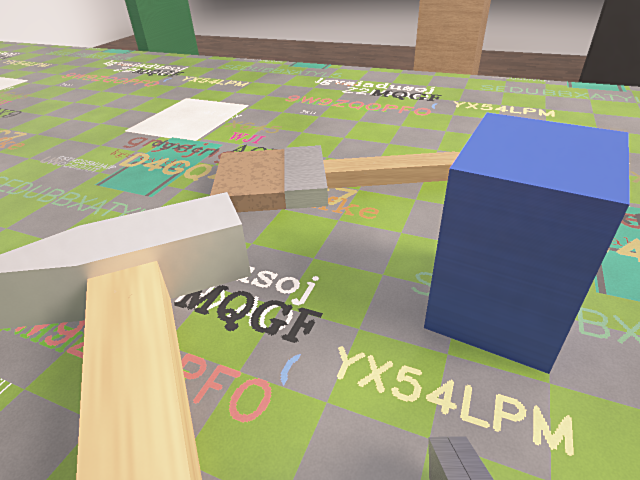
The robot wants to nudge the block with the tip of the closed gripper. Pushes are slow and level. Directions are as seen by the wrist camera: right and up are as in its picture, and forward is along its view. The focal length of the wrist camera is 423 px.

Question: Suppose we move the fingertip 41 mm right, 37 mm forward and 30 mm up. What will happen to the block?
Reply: It slides, and turns counterclockwise by about 15° (seen from above).

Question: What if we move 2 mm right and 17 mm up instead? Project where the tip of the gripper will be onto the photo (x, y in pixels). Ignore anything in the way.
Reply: (454, 401)

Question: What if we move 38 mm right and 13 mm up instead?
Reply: (573, 414)

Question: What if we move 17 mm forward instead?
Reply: (432, 431)

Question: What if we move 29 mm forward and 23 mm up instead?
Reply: (423, 354)
